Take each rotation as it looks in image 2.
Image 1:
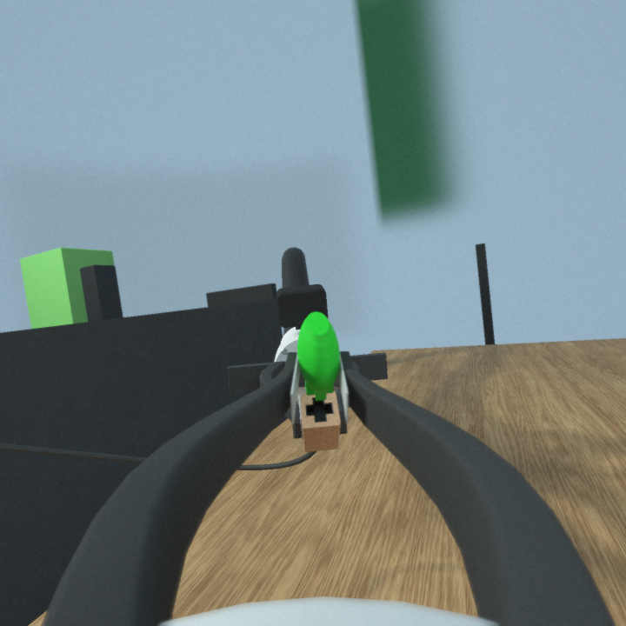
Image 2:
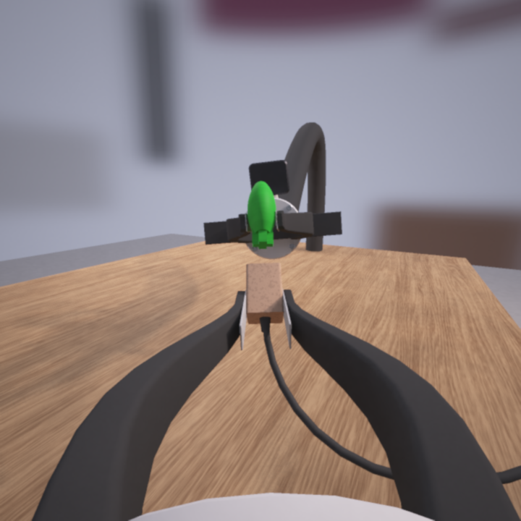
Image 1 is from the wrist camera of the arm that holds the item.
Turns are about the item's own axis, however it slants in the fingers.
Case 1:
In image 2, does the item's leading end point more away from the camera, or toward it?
Toward

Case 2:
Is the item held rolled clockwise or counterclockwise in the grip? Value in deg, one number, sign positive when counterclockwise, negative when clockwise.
-7
